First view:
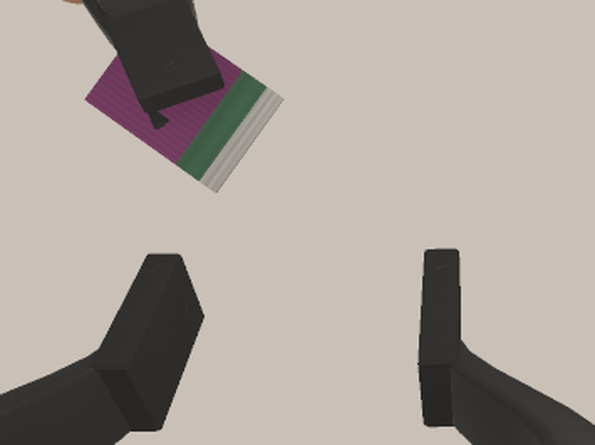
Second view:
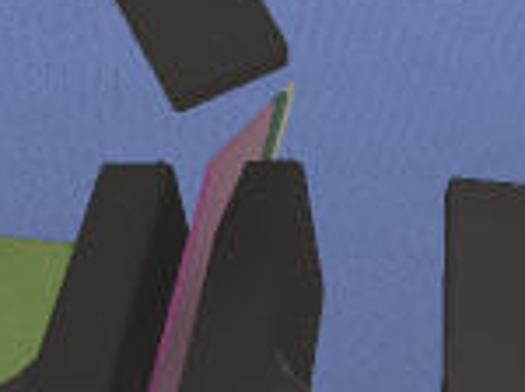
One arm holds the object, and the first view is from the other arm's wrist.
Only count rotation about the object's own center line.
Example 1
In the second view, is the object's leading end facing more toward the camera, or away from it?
away
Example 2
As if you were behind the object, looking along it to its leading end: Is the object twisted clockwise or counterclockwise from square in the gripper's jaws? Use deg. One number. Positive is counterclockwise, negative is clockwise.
-18
